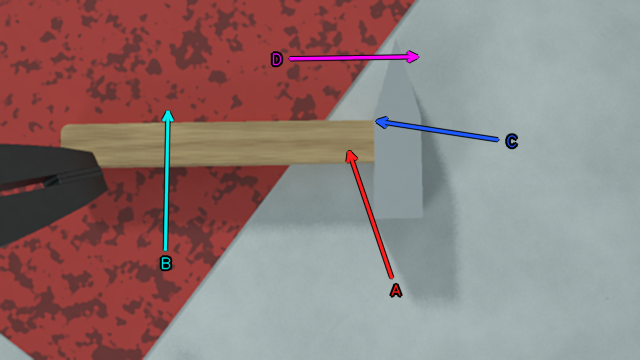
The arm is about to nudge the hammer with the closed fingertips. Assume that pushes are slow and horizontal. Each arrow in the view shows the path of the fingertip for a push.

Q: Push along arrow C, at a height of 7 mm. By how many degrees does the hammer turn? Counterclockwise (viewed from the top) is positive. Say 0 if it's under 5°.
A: 23
